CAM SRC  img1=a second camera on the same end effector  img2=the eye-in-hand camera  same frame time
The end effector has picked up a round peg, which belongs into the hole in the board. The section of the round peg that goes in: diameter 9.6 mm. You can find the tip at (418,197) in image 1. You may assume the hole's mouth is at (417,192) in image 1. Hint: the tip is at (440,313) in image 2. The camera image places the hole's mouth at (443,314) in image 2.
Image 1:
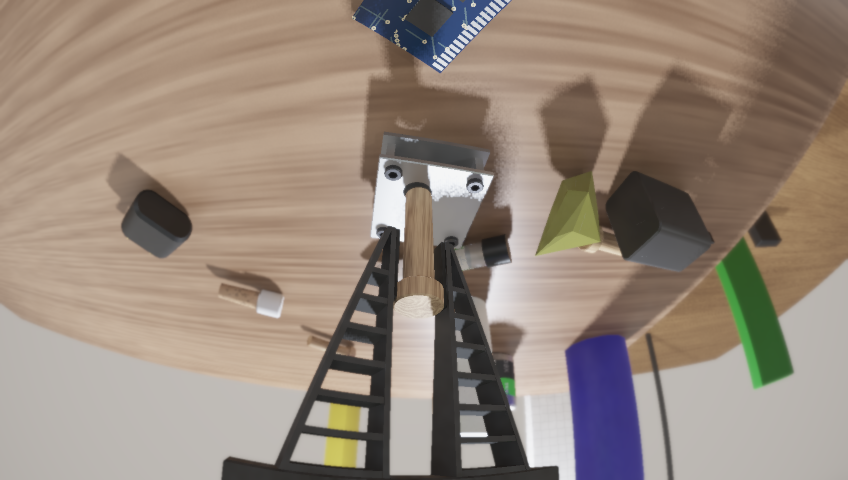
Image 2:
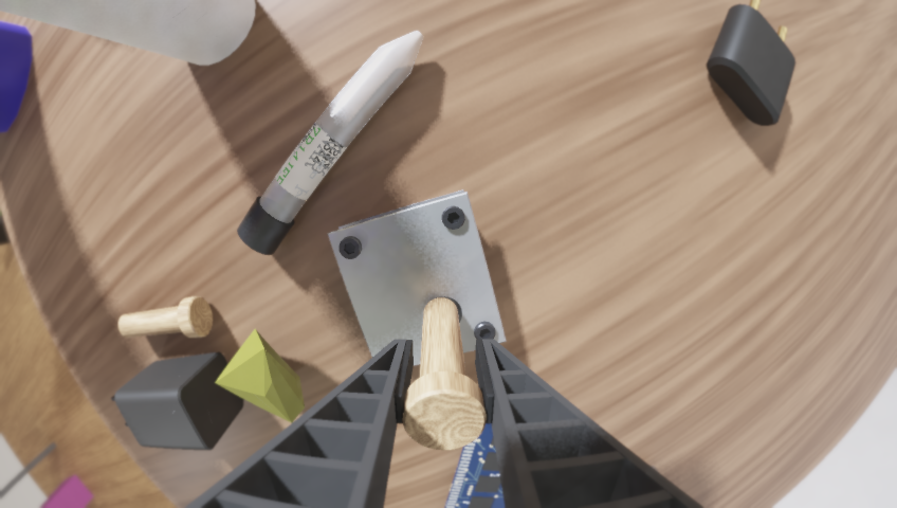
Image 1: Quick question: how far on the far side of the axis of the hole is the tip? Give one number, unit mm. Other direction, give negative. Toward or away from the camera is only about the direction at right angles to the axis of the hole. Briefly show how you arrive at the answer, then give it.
Image 1: tip at (418,197), hole at (417,192)
Image 2: tip at (440,313), hole at (443,314)
Let g be the gap along the axis, d the offset away from image 1's camera, and s the offset to the right in image 1
s ≈ 0.5 mm
In image 1 it looks 1.7 mm out along the axis: 0.71 g + 0.7 d = 1.7
In image 2 it looks -0.3 mm out along the axis: 0.37 g - 0.87 d + 0.32 s = -0.3
Solving: g = 1.3 mm, d = 1.1 mm
=> 1.1
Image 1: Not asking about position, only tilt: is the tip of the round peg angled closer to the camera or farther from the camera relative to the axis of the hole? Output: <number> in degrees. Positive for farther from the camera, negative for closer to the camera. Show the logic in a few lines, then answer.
If it were straight, the round peg would be seen about 46° from end-on
It's seen about 43° from end-on
Its tail end leans 46 - 43 = 3° closer to the camera, so its tip points farther from the camera
=> 3
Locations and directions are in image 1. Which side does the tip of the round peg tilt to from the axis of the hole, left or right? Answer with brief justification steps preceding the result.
Tip at (418,197)
30 mm back along its center line: (418,263)
If it were straight, that would be at (415,266)
The difference has a component of 2.9 px right
At about 3.22 px/mm, that's 2.9 / 3.22 = 0.9 mm
Its tail end leans asin(0.9 / 30) = 2° that way, so its tip points left
=> Left
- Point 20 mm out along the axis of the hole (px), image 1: (415,236)
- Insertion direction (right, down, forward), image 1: [0.03, -0.81, 0.59]
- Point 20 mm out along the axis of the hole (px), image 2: (445,345)
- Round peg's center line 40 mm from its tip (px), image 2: (443,404)
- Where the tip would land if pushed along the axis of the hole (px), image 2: (440,311)
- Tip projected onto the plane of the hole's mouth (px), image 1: (418,194)
